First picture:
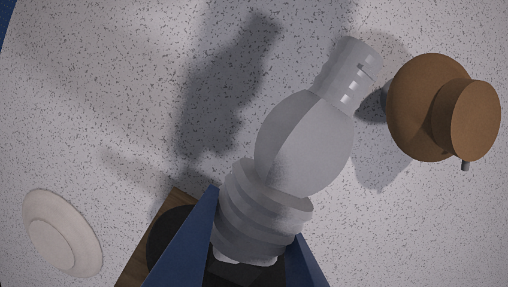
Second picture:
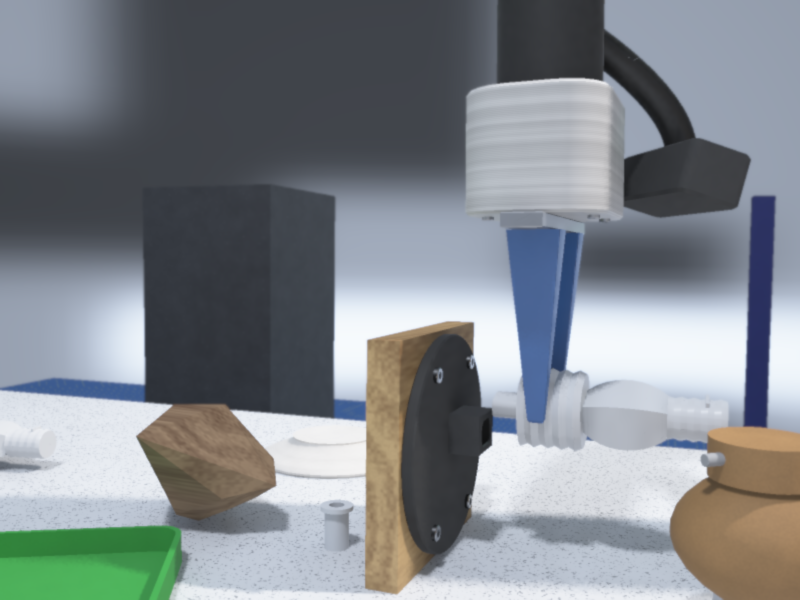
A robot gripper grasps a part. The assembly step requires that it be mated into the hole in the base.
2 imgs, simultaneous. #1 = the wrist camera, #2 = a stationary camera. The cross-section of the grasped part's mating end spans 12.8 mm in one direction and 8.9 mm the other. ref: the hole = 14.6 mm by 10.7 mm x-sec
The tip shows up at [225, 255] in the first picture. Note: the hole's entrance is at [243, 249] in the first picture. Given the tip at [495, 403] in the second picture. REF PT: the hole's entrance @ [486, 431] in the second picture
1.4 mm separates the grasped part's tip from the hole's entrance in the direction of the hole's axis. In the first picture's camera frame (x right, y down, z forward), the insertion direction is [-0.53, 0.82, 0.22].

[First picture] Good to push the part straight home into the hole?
No. Twist the part 18° clockwise, as seen from its rear end. Shift the part 4.7 mm right and 13.6 mm away from the camera. Then slide it straight in.

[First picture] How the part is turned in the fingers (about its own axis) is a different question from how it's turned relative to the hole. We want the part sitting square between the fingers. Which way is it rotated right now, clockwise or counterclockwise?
Right now it's rotated counterclockwise, by 18°.

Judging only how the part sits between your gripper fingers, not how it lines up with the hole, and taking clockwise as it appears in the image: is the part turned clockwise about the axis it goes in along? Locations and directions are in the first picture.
No
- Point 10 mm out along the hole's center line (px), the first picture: [254, 235]
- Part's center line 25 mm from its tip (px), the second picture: [550, 408]
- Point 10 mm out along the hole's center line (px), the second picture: [508, 433]
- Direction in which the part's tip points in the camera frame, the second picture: [-0.93, -0.03, 0.36]
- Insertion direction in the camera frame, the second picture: [-0.93, -0.03, 0.38]
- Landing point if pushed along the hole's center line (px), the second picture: [492, 403]
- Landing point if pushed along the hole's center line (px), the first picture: [224, 257]

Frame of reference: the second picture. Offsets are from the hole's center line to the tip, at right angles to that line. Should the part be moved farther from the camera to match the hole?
No

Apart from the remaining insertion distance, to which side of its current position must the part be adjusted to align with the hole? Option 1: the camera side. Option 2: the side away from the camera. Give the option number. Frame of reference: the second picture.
1

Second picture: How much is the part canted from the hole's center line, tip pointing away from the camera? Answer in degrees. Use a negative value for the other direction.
-1

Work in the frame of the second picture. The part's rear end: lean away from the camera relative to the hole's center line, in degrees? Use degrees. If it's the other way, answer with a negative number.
+1
